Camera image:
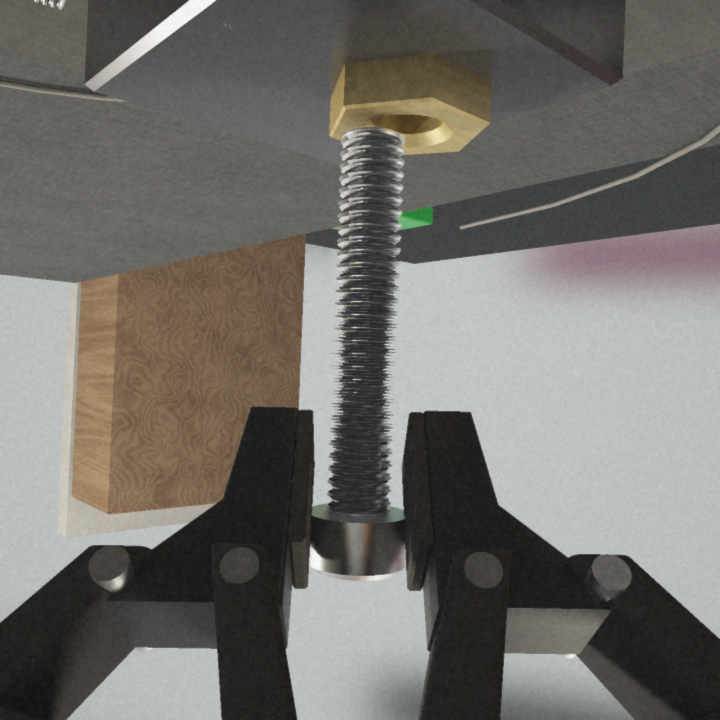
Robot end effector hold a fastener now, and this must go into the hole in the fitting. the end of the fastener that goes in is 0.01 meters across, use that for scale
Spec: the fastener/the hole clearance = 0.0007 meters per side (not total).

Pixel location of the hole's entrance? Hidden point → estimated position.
(406, 131)
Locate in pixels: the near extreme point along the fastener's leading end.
(372, 124)
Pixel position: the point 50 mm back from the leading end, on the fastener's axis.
(360, 463)
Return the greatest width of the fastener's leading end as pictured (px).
62 px
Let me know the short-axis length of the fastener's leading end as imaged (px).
21 px
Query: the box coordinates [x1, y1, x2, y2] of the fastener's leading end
[342, 124, 404, 146]
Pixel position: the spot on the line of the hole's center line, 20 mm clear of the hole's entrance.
(401, 259)
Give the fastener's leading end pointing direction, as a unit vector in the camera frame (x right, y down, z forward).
[0.04, -1.00, 0.01]
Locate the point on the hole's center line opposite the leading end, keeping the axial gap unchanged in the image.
(406, 142)
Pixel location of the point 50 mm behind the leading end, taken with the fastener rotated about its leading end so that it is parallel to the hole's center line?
(360, 463)
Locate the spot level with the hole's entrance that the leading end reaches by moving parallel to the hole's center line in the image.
(373, 124)
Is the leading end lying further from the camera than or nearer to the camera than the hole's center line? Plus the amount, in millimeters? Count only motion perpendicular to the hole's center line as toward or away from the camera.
nearer, 2.7 mm
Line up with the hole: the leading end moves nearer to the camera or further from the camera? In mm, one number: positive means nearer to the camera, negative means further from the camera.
-2.7
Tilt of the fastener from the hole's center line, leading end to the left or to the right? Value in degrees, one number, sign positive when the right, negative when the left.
0
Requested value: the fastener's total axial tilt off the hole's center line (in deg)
0°
